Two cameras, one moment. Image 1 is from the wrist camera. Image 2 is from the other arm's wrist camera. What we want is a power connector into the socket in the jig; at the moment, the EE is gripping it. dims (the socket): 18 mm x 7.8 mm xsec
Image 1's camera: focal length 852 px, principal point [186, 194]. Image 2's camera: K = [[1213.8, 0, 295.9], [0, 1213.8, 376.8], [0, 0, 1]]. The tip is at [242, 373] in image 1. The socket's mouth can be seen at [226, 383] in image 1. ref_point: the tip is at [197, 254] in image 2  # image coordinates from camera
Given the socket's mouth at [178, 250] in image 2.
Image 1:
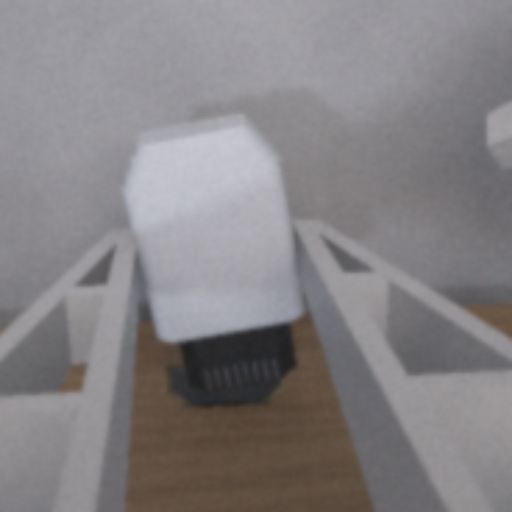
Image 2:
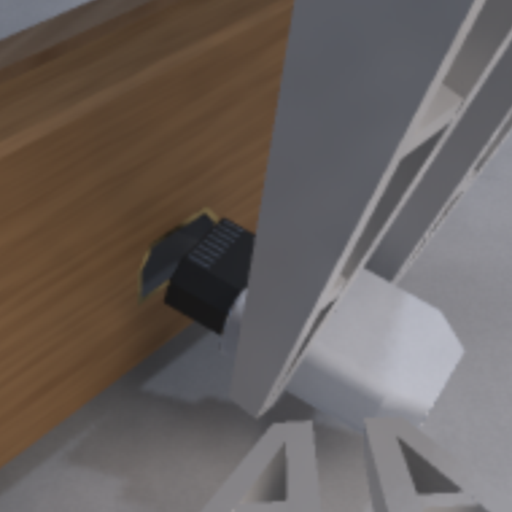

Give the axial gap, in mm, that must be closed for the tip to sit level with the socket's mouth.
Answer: 5 mm
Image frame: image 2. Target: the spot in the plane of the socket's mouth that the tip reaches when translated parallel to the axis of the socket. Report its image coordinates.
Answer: [168, 241]
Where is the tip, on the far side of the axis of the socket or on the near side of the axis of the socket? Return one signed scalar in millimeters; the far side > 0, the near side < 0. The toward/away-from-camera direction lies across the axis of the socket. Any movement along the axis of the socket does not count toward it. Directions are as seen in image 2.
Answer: -4
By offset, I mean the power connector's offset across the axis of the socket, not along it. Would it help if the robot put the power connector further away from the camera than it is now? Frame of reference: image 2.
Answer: Yes
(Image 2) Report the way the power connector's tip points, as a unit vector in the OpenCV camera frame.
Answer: [-0.86, -0.50, 0.12]
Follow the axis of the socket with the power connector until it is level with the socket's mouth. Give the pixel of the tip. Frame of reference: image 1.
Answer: [242, 396]
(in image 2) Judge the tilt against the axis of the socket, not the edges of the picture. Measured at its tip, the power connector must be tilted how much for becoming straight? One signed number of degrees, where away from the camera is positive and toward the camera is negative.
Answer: +16°
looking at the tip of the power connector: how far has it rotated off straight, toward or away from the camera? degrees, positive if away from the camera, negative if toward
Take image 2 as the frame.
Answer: -16°
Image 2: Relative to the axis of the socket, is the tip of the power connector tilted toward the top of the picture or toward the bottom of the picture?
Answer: Up
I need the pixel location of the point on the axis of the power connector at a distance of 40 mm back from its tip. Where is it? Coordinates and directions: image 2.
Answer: [434, 389]
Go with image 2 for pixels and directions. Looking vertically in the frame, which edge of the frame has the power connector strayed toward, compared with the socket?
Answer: The top edge
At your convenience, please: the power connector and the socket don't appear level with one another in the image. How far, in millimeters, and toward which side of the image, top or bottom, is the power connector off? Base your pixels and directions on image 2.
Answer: Toward the top, 1 mm
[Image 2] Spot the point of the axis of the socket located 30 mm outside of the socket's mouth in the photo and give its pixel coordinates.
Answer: [345, 326]
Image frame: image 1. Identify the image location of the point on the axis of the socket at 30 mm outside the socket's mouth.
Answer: [223, 239]
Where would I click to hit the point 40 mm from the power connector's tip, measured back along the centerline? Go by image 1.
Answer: [193, 135]
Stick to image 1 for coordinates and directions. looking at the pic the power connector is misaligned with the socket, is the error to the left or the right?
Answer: to the right
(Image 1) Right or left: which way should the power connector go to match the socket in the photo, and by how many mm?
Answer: Left, 3 mm
